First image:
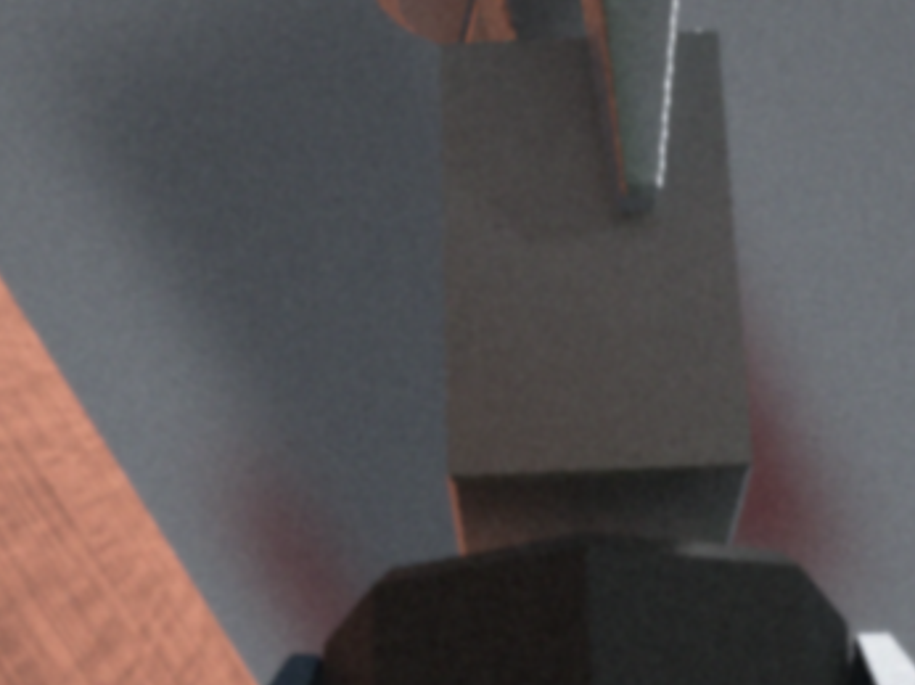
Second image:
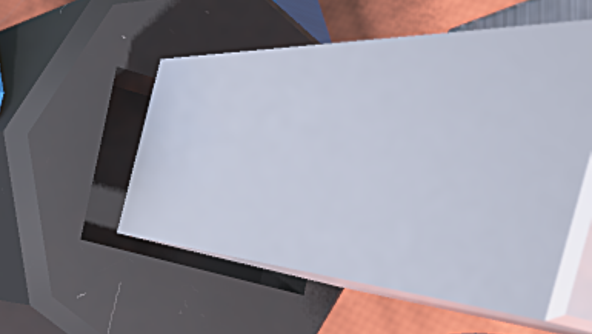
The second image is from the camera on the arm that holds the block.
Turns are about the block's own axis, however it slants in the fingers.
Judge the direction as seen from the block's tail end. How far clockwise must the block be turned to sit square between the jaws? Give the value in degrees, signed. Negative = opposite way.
-14
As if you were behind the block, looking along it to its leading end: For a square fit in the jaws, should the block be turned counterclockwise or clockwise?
Counterclockwise
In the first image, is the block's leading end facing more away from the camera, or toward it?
Toward
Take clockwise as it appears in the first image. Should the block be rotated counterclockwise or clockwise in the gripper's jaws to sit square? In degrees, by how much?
Clockwise, 14°
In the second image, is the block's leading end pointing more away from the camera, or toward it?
Away
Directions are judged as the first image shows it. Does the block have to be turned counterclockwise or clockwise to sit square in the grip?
Clockwise
